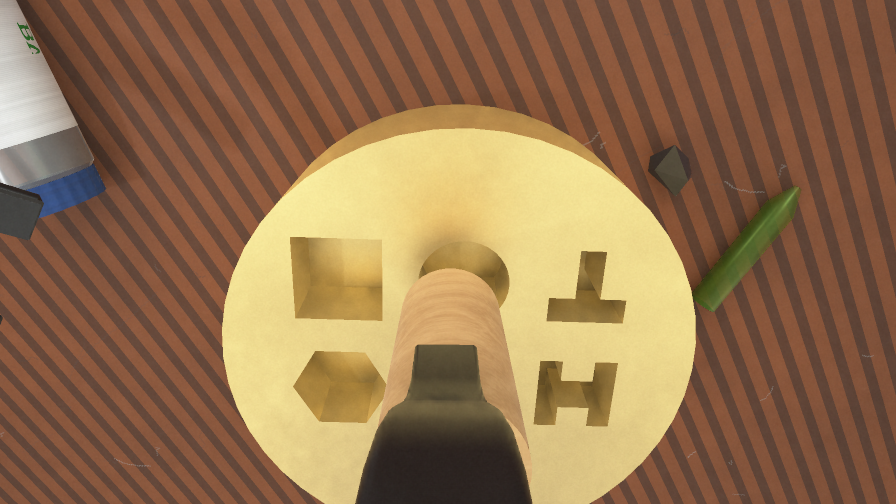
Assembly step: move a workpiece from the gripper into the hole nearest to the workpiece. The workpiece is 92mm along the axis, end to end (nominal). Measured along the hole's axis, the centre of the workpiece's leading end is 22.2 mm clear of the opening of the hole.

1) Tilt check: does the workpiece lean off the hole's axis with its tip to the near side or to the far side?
far side
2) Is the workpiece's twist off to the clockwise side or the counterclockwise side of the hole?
counterclockwise
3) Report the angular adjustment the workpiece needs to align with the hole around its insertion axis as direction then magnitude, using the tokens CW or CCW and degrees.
CW 6
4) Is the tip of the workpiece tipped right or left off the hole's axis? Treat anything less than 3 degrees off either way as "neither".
neither
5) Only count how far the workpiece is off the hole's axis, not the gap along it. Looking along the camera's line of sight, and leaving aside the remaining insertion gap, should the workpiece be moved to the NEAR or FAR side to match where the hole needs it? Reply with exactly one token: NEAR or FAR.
NEAR
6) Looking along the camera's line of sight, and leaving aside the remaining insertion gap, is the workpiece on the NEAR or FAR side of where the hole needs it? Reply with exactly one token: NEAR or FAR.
FAR
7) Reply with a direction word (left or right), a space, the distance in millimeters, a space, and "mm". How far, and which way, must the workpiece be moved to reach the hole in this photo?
right 5.6 mm
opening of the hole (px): [463, 283]
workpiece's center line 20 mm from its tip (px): [450, 337]
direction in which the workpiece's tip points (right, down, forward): [0.00, -0.28, 0.96]
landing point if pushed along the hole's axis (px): [450, 288]
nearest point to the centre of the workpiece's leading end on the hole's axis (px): [465, 309]
